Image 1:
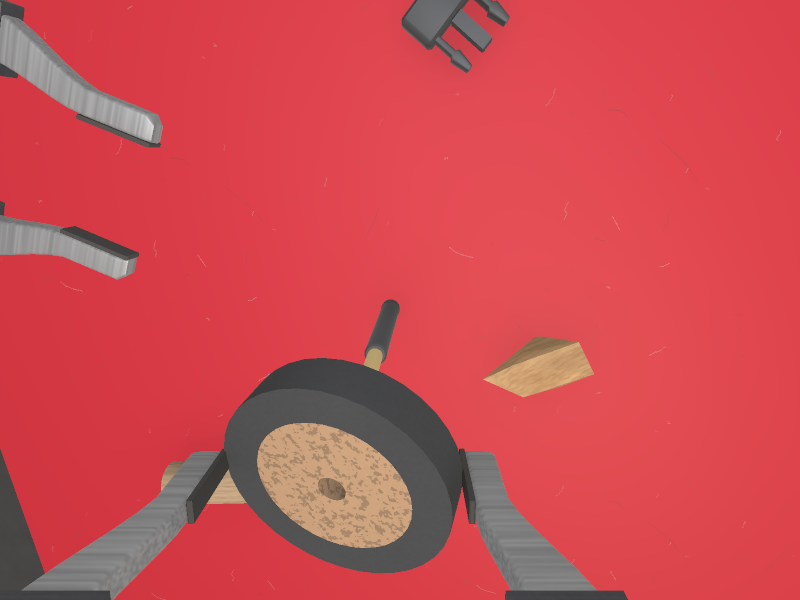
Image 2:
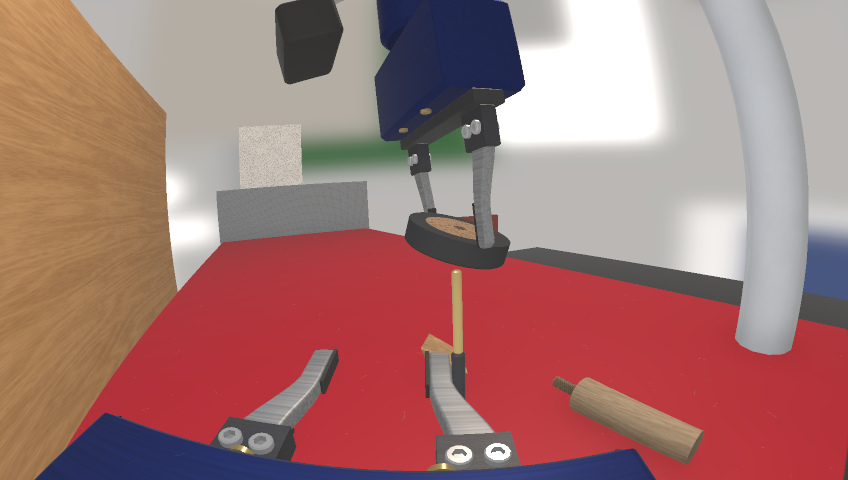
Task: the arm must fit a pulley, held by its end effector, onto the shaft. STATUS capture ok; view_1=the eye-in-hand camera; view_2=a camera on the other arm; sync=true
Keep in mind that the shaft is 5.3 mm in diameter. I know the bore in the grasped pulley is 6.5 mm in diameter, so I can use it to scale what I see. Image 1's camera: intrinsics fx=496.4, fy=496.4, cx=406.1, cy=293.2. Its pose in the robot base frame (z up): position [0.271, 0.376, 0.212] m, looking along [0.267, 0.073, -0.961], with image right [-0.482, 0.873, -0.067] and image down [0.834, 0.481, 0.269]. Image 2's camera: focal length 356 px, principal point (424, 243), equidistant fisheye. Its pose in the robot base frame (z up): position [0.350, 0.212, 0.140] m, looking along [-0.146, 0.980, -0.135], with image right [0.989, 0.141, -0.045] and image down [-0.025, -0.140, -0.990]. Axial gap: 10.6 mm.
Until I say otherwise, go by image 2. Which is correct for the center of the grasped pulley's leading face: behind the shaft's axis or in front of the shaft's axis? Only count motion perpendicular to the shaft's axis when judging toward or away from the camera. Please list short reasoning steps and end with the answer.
Image 2: leading end at (454, 249), shaft at (456, 270)
Image 1: leading end at (352, 451), shaft at (351, 425)
Let g be the gap along the axis, d the offset away from image 2's camera, and s the offset to the right in image 2
s ≈ -0.6 mm
In image 2 it looks 10.8 mm out along the axis: 0.98 g + 0.21 d = 10.8
In image 1 it looks 2.0 mm across the axis (right is positive): 0.99 d - 0.13 s = 2.0
Solving: g = 10.6 mm, d = 1.9 mm
=> behind

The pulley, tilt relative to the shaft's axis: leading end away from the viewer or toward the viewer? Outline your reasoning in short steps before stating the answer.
If it were straight, the pulley would be seen about 81° from end-on
It's seen about 74° from end-on
Its rear end leans 81 - 74 = 7° toward the viewer, so its leading end points away from the viewer
=> away

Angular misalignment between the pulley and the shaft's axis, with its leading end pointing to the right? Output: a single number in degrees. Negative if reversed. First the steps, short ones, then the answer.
Leading end at (454, 249)
10 mm back along its center line: (459, 230)
If it were straight, that would be at (453, 229)
The difference has a component of 5.6 px to the right
At about 1.98 px/mm, that's 5.6 / 1.98 = 2.8 mm
Its rear end leans asin(2.8 / 10) = 16° that way, so its leading end points to the left
=> -16

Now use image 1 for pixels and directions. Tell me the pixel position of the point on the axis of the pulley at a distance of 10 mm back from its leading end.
(334, 484)

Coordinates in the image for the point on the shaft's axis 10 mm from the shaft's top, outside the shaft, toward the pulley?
(344, 448)

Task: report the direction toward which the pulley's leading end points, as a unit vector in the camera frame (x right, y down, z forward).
[0.30, -0.45, 0.84]

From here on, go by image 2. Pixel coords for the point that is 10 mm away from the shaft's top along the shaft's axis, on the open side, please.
(455, 250)

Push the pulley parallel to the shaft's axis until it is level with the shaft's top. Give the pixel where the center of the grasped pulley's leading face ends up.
(455, 269)

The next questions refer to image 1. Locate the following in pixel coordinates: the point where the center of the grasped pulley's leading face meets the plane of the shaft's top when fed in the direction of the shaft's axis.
(359, 426)

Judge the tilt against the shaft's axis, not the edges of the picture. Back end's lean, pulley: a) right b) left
b
